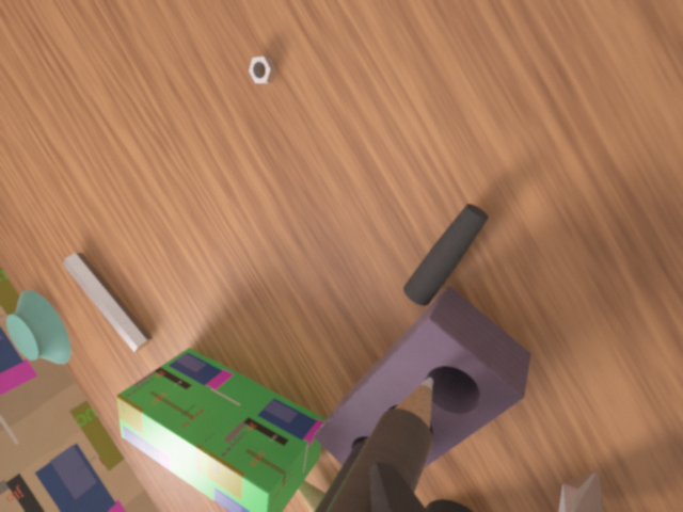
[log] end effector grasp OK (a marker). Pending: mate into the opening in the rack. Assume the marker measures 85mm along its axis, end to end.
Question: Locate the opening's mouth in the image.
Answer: [451, 390]
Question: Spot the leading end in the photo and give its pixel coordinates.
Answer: [430, 379]
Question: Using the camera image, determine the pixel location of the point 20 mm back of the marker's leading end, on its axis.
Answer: [413, 415]
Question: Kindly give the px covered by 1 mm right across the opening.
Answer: 3.0
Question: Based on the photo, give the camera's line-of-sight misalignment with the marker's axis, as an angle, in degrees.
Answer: 38 deg
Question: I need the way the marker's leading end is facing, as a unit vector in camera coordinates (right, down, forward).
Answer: [0.45, -0.32, 0.84]
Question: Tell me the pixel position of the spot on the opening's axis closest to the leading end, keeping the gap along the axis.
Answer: [449, 394]
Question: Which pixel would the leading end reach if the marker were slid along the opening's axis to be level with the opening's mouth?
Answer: [432, 375]
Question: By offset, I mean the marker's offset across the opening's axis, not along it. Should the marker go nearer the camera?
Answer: No
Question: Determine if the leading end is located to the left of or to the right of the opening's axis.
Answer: left
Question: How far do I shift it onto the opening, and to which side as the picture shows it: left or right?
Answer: 8.1 mm to the right
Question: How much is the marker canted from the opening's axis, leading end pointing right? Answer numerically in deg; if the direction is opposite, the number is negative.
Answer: -1
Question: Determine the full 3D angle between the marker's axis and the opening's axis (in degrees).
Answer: 1 deg
